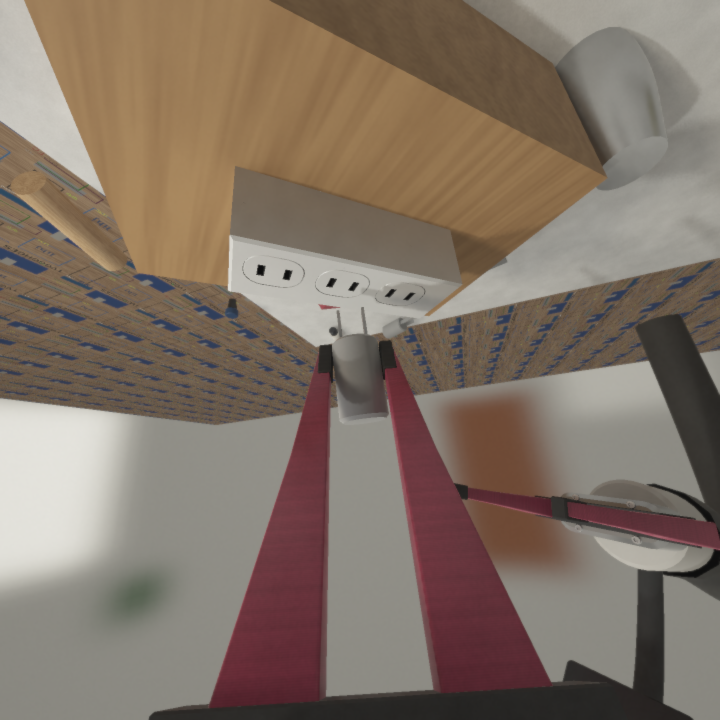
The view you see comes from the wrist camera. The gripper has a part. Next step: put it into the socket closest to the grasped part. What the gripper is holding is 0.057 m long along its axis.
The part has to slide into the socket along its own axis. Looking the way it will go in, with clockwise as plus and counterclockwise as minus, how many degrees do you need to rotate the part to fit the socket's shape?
+24.5°

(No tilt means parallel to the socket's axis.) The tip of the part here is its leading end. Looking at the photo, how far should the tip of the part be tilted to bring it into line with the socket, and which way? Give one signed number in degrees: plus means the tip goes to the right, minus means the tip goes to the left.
2.6°

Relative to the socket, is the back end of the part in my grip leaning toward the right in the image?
Yes

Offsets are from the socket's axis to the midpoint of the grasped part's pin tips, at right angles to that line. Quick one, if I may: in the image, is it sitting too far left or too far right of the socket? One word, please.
right

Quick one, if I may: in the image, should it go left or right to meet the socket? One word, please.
left
